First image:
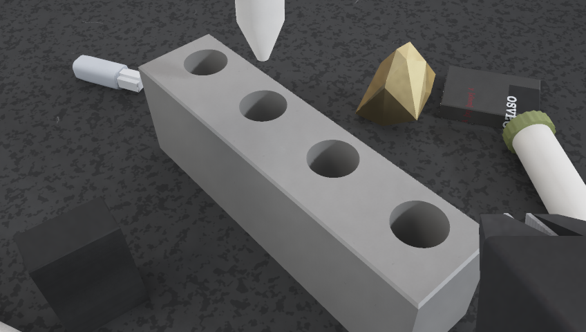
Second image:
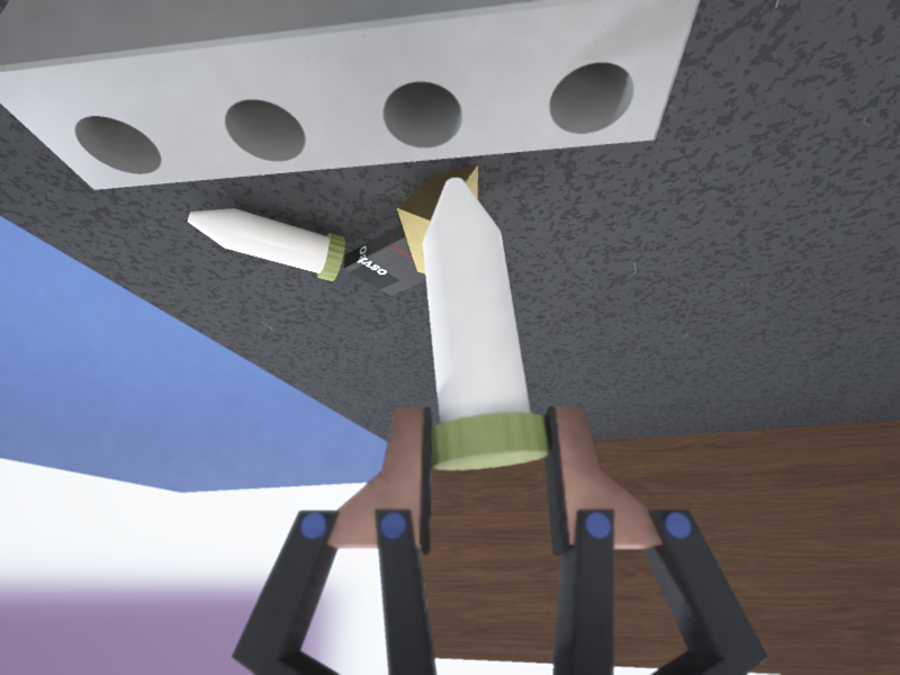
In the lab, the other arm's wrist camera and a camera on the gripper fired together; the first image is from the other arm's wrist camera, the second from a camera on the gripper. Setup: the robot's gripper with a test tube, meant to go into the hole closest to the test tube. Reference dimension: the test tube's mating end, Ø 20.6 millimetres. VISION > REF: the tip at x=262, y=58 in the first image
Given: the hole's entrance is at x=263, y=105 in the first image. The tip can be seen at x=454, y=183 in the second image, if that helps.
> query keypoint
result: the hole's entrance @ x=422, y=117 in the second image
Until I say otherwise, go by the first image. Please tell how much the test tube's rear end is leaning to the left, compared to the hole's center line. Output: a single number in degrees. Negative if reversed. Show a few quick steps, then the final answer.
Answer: Tip at x=262, y=58
20 mm back along its center line: x=260, y=15
If it were straight, that would be at x=259, y=18
The difference has a component of 0.9 px to the right
At about 2.37 px/mm, that's 0.9 / 2.37 = 0.4 mm
Its rear end leans asin(0.4 / 20) = 1° that way, so its tip points to the left
Final answer: -1
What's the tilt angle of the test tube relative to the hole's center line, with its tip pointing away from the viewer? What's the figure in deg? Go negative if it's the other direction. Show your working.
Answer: Tip at x=262, y=58
20 mm back along its center line: x=260, y=15
If it were straight, that would be at x=259, y=18
The difference has a component of 3.3 px away from the viewer
At about 1.27 px/mm, that's 3.3 / 1.27 = 2.6 mm
Its rear end leans asin(2.6 / 20) = 7° that way, so its tip points toward the viewer
Final answer: -7
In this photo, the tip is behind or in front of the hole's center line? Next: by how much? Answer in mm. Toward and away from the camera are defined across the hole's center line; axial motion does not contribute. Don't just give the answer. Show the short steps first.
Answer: The first image: tip at x=262, y=58, hole at x=263, y=105
The second image: tip at x=454, y=183, hole at x=422, y=117
Let g be the gap along the axis, d the offset away from the first image's camera, and s the offset to the right in the first image
s ≈ 1.6 mm
In the first image it looks 20.8 mm out along the axis: 0.77 g + 0.64 d = 20.8
In the second image it looks 9.3 mm across the axis (right is positive): 0.91 d - 0.42 s = 9.3
Solving: g = 17.9 mm, d = 11.0 mm
Final answer: Behind, 11.0 mm
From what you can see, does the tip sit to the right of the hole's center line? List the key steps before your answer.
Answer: Tip at x=262, y=58, hole at x=263, y=105
Gap along the axis ≈ 17.9 mm
Pushed straight in, it lands at x=265, y=90
Its miss has a component of 3.4 px to the right
Scale that way ≈ 2.16 px/mm
Offset = 3.4 / 2.16 = 1.6 mm
Final answer: Yes
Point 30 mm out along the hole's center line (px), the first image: x=258, y=50
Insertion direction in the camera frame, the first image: [0.02, 0.69, 0.72]
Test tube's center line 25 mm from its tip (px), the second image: x=465, y=263
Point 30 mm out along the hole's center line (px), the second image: x=420, y=201
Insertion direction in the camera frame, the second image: [0.00, -0.90, 0.44]
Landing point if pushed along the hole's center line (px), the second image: x=454, y=136
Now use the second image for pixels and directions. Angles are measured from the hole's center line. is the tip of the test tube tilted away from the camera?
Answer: no
